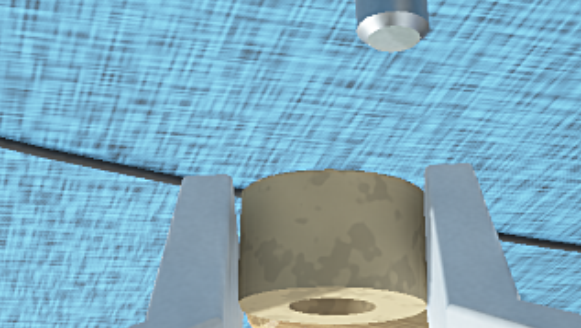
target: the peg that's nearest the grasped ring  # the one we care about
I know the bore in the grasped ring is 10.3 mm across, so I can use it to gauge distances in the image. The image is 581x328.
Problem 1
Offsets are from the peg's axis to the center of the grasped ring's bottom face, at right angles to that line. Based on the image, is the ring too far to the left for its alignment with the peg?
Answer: Yes
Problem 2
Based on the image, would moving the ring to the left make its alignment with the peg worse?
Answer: Yes
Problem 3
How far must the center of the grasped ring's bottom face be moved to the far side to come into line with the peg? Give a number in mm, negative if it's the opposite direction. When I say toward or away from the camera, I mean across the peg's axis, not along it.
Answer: -0.5
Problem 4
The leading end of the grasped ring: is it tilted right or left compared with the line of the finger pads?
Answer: Right
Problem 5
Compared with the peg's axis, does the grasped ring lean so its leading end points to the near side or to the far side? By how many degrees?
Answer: Near side, 6.0 degrees
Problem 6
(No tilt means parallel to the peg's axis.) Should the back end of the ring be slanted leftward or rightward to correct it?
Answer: It should be slanted rightward.
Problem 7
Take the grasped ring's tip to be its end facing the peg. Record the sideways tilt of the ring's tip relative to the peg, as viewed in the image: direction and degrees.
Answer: Right, 3.6°
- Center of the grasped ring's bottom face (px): (334, 195)
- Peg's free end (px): (393, 39)
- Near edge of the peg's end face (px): (393, 25)
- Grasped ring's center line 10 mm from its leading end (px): (333, 277)
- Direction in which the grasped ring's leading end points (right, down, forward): [-0.01, -0.95, 0.31]
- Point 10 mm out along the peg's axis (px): (398, 109)
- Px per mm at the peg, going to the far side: 3.9
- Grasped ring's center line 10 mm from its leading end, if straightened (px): (338, 274)
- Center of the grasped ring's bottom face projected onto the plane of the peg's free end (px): (327, 44)
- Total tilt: 6.9 degrees
